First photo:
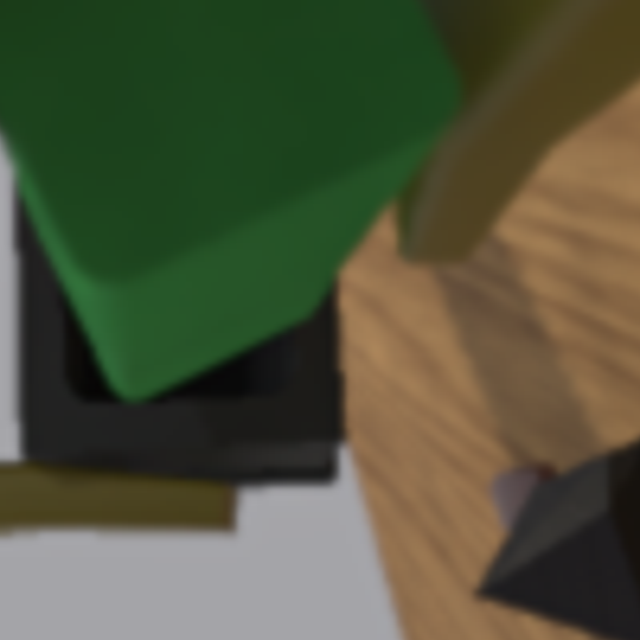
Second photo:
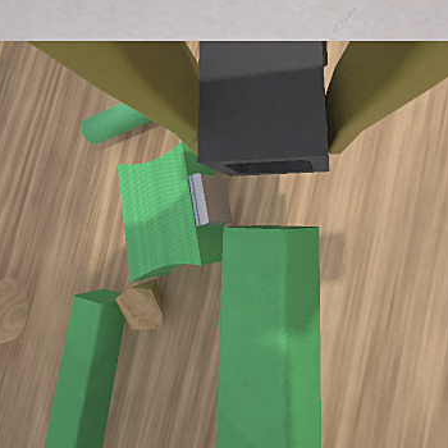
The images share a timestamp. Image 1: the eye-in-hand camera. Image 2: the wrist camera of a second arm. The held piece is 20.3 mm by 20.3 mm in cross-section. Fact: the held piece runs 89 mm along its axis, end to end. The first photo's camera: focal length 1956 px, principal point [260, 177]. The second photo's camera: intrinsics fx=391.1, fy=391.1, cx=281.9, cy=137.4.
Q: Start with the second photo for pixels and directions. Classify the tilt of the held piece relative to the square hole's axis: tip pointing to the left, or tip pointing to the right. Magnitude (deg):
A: right, 2°

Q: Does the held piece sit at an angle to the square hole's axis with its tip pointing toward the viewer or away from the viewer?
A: toward

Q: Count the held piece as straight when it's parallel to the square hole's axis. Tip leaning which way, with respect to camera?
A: Toward the camera.

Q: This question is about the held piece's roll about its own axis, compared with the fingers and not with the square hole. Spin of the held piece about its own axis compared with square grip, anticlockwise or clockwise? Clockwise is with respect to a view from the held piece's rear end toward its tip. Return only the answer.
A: anticlockwise

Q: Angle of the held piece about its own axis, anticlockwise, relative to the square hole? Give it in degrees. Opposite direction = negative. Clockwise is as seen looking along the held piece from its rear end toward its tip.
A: 24
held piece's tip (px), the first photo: [175, 259]
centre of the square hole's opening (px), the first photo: [177, 285]
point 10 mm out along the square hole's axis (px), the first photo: [176, 268]
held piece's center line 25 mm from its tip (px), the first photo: [177, 218]
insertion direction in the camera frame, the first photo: [-0.03, 0.21, 0.98]
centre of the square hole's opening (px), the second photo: [271, 167]
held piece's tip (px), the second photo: [272, 227]
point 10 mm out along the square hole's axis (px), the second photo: [272, 203]
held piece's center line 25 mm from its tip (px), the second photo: [271, 323]
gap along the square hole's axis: 1.65 cm
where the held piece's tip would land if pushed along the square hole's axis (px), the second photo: [270, 167]
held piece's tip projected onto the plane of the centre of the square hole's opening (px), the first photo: [177, 287]
